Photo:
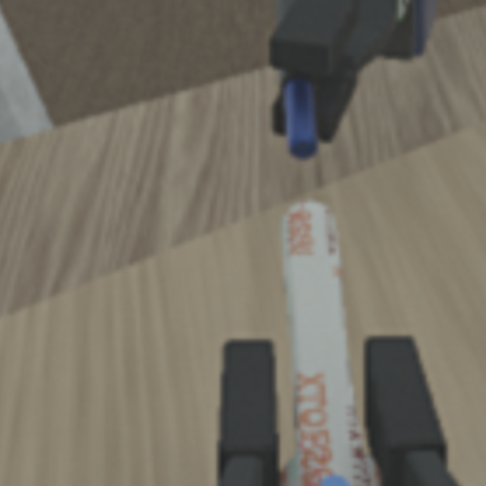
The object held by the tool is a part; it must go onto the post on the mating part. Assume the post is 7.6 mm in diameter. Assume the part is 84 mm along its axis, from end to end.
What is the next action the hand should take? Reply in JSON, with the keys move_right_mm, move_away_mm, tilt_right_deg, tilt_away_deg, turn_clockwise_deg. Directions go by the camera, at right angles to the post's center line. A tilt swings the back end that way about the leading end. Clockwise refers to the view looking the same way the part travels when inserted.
{"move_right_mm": 0.1, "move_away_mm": -2.3, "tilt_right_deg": 0, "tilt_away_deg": 2, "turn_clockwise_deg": 0}
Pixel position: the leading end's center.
[308, 224]
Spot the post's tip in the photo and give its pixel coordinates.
[303, 150]
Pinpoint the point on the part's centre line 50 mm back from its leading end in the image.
[323, 414]
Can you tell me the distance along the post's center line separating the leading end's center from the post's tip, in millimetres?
23.2 mm
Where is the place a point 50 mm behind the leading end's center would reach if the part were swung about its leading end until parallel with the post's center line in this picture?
[324, 422]
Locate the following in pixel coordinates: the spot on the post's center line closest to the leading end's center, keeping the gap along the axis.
[308, 215]
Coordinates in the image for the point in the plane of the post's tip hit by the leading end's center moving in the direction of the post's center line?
[303, 158]
